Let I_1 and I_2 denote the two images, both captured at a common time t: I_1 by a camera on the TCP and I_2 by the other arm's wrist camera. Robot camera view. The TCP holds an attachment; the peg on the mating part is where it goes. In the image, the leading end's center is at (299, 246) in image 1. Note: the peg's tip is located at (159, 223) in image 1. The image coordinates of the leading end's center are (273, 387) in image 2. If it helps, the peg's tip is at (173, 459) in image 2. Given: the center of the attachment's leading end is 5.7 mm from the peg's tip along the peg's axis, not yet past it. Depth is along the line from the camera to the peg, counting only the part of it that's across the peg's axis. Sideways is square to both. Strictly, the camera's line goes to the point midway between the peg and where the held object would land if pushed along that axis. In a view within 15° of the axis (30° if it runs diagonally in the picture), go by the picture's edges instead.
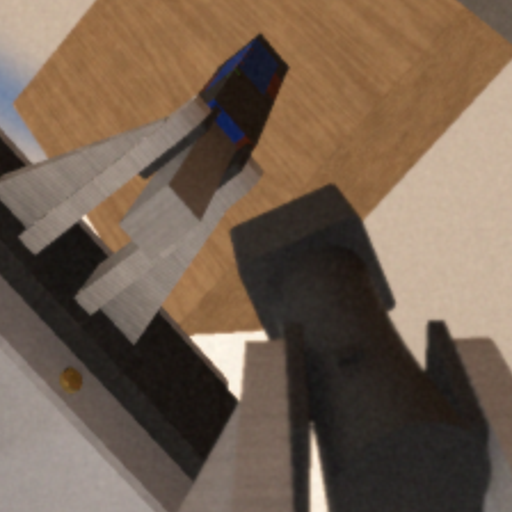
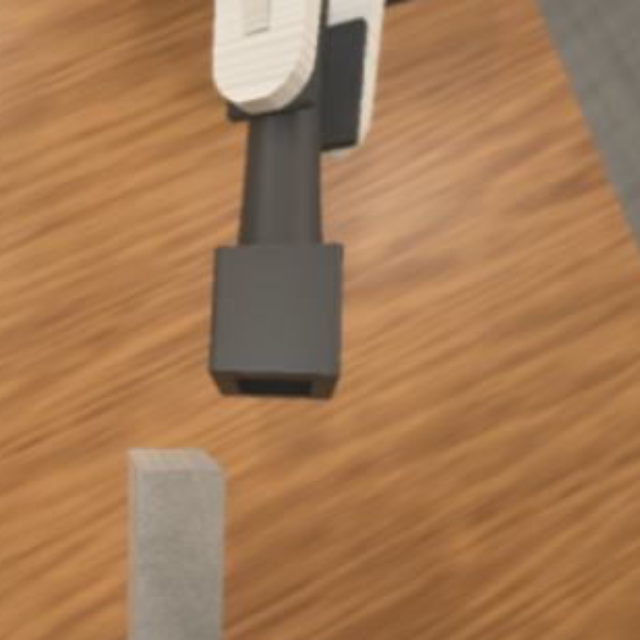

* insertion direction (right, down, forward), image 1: [0.10, -0.23, 0.97]
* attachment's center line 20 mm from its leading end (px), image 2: (279, 235)
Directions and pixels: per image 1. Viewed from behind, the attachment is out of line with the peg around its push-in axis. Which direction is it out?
Clockwise
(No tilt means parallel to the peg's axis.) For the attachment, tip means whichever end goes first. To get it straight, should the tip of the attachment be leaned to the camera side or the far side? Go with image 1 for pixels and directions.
Lean it 10° to the camera side.
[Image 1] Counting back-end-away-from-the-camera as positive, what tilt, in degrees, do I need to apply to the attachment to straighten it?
10 degrees
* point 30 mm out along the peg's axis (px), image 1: (98, 322)
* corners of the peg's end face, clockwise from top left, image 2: (128, 449), (202, 449), (224, 470), (138, 470)
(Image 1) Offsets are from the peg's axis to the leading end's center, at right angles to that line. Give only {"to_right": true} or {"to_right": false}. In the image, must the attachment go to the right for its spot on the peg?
{"to_right": false}
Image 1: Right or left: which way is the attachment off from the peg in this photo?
It's off to the right.
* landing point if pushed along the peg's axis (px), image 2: (272, 432)
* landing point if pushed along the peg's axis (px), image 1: (302, 231)
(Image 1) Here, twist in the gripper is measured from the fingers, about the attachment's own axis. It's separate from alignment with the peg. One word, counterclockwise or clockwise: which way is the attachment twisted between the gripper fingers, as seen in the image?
counterclockwise
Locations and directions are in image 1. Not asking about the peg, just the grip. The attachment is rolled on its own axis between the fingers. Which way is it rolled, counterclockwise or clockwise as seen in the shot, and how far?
Counterclockwise, 22°
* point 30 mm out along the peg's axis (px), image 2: (176, 156)
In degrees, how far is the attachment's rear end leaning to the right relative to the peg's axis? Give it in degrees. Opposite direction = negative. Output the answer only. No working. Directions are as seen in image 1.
11
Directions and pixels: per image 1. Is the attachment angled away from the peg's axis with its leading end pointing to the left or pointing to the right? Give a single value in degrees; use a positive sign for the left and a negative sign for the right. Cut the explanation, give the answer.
11
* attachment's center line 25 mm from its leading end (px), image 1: (333, 320)
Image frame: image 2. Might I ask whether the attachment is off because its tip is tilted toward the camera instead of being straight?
Yes
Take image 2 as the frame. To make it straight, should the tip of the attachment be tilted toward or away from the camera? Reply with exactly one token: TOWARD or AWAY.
AWAY
